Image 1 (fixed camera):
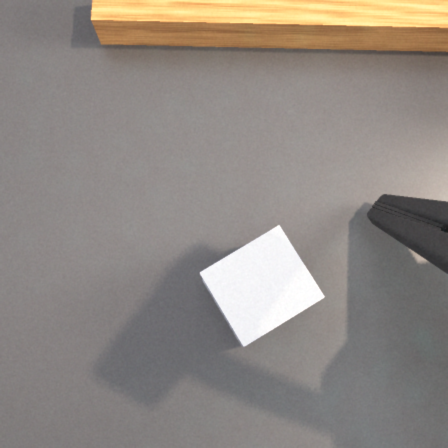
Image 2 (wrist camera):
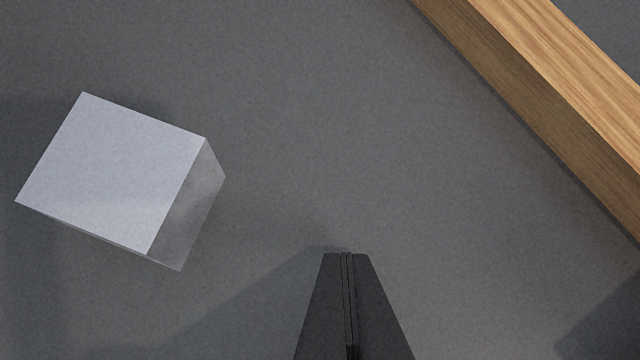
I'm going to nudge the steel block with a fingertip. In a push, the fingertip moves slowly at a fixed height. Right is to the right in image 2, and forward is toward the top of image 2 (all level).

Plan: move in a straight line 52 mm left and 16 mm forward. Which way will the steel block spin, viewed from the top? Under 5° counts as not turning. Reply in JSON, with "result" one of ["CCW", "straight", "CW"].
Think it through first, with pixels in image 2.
The push goes from (345, 260) to (177, 206).
In image 2, it goes mostly left.
The center of mass is at (134, 187). Projected to the push's height, it's at (144, 195).
The push's line passes through the center of mass.
Pushing left, through the center of mass, slides it with almost no turn.
Answer: {"result": "straight"}
